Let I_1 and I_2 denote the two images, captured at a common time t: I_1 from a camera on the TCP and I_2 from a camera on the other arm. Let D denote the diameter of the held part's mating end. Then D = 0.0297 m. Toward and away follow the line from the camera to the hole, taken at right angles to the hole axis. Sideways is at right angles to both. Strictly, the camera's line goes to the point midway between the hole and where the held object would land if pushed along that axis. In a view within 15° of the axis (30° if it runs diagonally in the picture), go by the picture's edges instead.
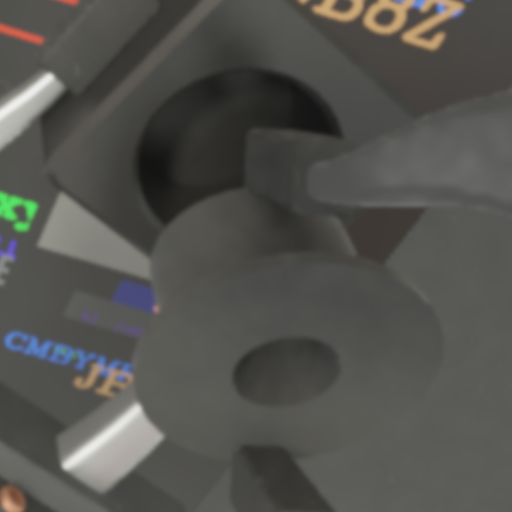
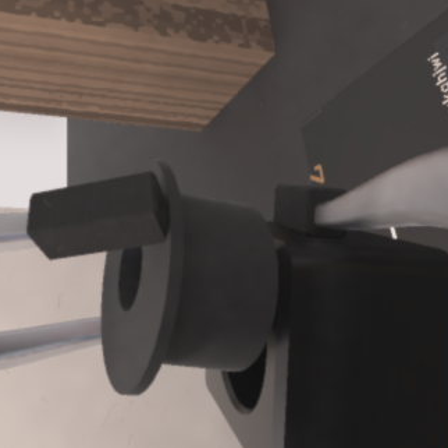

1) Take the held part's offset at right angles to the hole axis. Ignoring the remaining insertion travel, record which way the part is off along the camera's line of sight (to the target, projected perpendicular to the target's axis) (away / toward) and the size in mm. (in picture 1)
Away, 13.2 mm

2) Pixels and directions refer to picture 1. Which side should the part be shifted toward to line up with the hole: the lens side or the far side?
the lens side

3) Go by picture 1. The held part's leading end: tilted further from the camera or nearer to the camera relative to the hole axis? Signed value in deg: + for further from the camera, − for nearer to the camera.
-9

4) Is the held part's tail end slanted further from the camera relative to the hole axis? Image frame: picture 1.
yes

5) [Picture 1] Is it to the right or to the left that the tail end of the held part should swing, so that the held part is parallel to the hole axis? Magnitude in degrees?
right, 5°

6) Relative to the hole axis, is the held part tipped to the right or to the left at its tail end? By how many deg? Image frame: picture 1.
left, 5°

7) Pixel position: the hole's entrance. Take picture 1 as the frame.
[237, 166]

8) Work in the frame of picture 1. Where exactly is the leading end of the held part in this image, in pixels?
[246, 261]

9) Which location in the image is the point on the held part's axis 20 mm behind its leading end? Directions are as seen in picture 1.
[286, 372]

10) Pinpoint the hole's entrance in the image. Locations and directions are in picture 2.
[237, 326]

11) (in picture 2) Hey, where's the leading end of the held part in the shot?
[234, 284]

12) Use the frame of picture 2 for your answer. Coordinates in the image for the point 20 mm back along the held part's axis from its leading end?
[130, 270]

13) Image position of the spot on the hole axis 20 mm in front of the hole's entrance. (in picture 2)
[139, 322]

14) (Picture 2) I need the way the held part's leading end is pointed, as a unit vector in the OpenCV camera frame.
[0.97, 0.17, 0.19]

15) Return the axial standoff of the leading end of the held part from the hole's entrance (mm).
4.3 mm

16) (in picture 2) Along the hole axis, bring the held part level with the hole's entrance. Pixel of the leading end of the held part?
[256, 285]

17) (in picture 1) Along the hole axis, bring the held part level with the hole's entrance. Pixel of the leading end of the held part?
[239, 245]

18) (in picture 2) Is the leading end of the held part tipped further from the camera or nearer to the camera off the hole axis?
further

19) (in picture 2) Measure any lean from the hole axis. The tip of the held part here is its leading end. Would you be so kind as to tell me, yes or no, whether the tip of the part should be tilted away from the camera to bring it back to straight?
No
